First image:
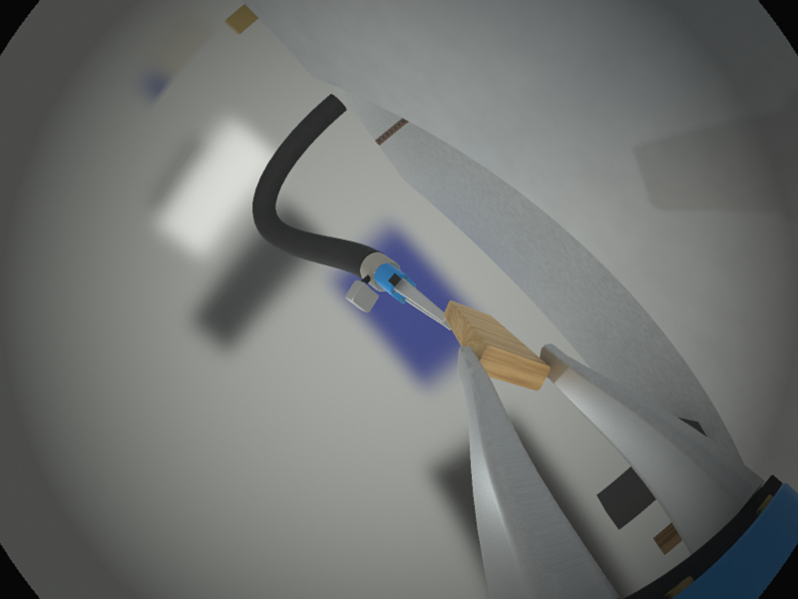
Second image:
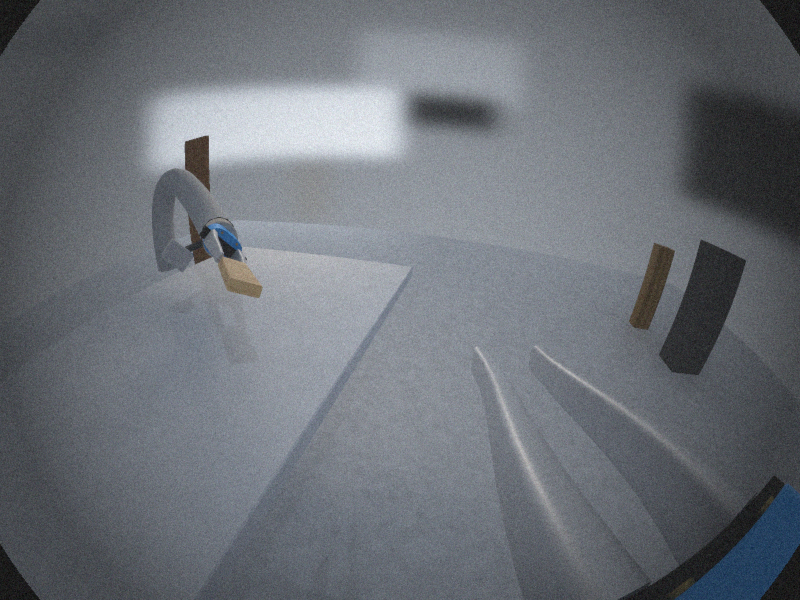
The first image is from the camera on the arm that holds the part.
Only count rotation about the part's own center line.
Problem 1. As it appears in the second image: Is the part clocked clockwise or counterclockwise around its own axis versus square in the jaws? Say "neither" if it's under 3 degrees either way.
Counterclockwise

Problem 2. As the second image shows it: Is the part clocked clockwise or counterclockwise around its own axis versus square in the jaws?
Counterclockwise

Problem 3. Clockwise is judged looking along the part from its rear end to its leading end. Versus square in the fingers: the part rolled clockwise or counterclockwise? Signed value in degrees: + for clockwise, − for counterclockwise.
+19

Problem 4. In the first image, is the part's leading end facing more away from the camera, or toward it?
Away
